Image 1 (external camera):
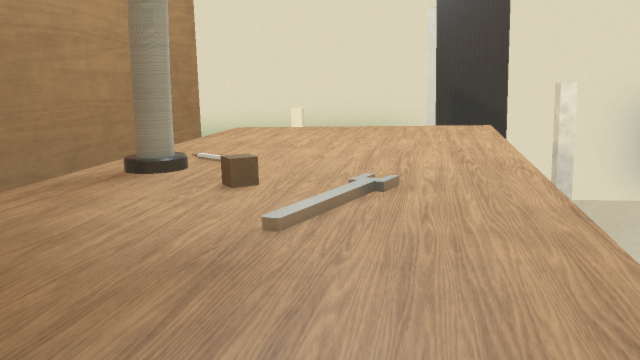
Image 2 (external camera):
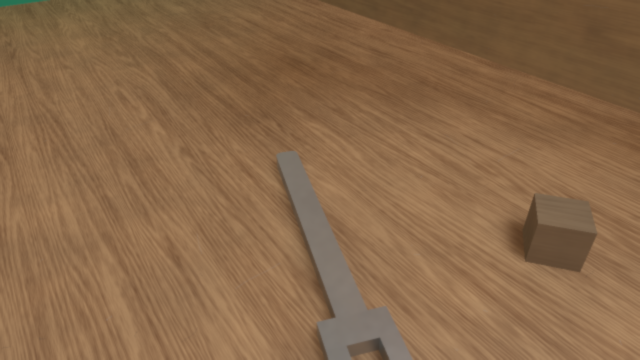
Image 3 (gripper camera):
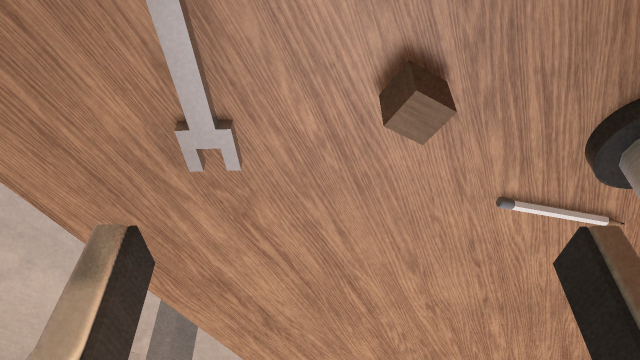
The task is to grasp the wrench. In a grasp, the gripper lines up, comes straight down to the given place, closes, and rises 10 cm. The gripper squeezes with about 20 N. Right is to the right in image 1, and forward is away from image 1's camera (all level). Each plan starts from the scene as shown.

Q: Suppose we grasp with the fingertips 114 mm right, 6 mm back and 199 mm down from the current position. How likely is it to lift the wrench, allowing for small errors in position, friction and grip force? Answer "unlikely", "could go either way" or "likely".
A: likely

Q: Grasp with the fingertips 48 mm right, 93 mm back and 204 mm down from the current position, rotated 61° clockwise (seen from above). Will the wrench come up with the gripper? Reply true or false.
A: false

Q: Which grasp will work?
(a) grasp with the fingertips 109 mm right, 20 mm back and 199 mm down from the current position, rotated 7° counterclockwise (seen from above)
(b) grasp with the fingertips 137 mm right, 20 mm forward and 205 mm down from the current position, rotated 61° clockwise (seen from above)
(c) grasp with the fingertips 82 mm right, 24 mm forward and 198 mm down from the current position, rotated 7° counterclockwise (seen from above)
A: (a)

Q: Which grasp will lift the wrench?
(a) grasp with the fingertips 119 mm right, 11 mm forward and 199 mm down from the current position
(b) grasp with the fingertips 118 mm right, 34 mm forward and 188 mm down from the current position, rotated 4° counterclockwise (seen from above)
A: (a)

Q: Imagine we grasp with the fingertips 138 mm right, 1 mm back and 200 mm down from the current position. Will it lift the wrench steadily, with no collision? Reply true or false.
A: true
